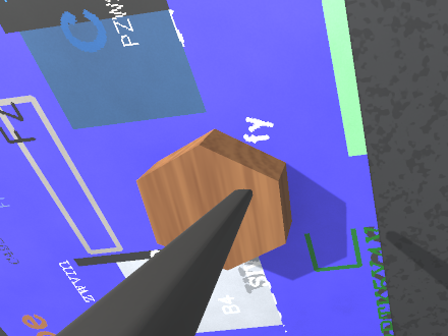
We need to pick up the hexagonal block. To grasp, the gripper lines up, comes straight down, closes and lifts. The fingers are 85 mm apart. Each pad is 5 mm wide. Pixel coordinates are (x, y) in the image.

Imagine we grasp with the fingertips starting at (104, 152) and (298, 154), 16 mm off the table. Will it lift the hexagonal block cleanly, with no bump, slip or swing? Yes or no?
No
